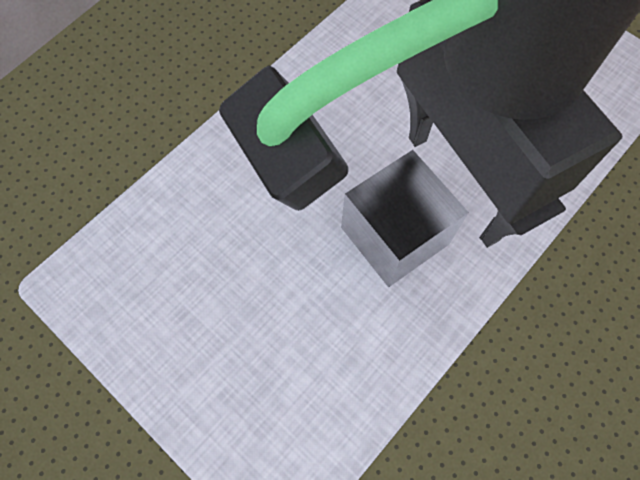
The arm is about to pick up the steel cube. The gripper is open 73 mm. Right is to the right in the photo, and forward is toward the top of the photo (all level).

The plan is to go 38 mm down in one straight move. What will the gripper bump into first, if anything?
The steel cube
